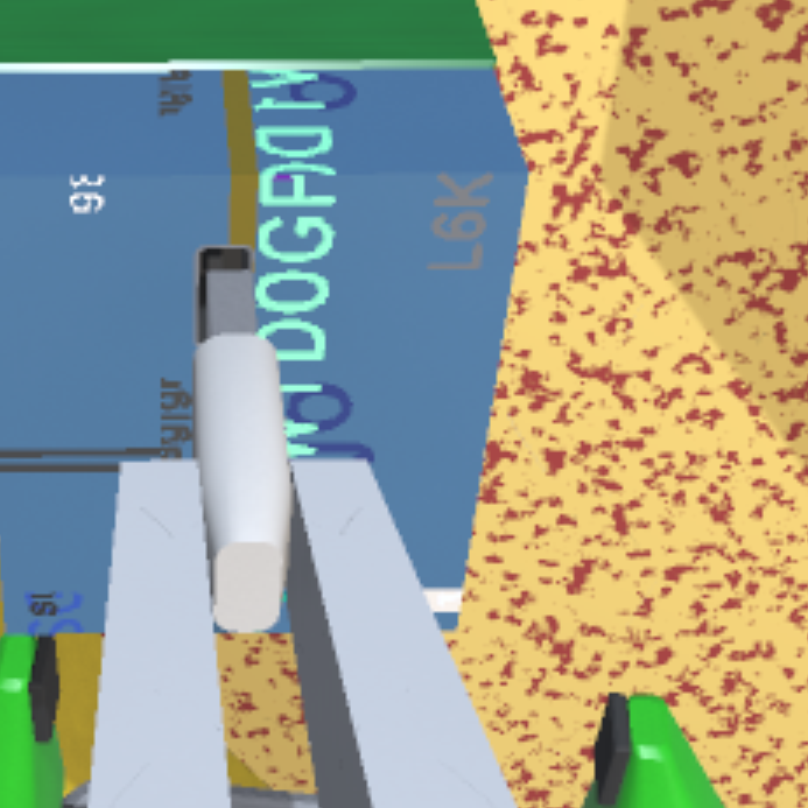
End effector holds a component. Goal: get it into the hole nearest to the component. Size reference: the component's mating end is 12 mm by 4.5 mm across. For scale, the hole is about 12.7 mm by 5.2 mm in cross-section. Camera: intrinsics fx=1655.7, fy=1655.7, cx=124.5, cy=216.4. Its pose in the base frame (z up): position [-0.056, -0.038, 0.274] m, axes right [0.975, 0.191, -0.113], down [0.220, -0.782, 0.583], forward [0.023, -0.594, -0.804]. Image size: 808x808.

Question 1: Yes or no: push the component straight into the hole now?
Yes. It's lined up and straight, so slide it straight in.
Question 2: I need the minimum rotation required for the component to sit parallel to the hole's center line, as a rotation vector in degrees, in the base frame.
[0, 0, 0]
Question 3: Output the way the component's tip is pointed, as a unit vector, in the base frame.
[-0.11, -0.02, -0.99]
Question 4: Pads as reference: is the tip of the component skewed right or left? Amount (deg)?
0 degrees
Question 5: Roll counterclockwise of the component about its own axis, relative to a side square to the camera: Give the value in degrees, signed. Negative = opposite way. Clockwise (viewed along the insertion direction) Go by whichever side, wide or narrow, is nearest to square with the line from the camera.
-5
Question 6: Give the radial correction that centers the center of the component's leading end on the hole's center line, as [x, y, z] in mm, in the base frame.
[-0.3, -0.1, 0.0]
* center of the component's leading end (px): [228, 315]
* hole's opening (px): [223, 297]
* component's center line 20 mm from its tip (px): [238, 453]
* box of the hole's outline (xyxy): [197, 248, 250, 345]
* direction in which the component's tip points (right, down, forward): [0.00, -0.59, 0.81]
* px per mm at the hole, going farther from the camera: 7.5
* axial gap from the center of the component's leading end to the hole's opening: 2.9 mm
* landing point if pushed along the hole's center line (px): [226, 297]
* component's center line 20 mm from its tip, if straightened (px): [238, 452]
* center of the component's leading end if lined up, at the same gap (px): [224, 315]
